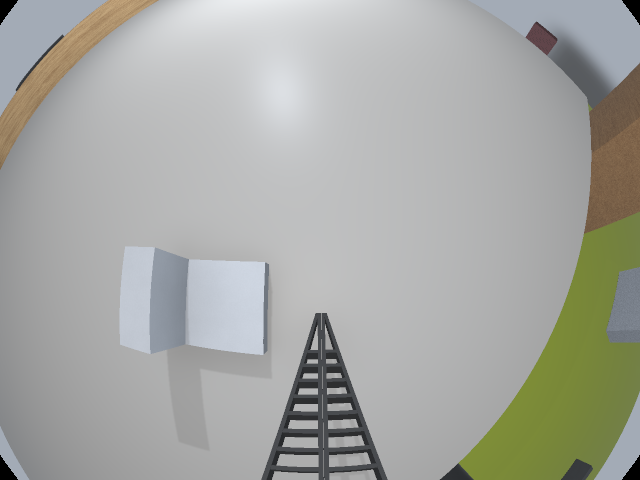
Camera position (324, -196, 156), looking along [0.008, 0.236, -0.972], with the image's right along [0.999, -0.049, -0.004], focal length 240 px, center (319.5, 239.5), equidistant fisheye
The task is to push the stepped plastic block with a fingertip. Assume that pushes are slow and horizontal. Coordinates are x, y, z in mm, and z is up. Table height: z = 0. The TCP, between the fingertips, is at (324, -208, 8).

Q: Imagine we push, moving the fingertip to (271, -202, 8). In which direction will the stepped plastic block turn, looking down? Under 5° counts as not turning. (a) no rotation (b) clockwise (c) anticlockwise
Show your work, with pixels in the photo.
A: The push goes from (321, 316) to (238, 308).
In the photo, it goes mostly left.
The center of mass is at (181, 302). Projected to the push's height, it's at (189, 302).
The push's line passes through the center of mass.
Pushing left, through the center of mass, slides it with almost no turn.
Answer: a

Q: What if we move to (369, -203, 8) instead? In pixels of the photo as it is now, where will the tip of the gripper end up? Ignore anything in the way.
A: (391, 302)

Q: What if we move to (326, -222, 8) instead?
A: (325, 337)
